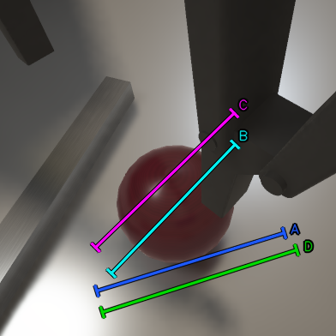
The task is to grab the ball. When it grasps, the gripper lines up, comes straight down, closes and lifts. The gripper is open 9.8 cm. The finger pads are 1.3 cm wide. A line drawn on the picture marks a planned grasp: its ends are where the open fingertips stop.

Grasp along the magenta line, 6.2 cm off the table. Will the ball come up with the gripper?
No
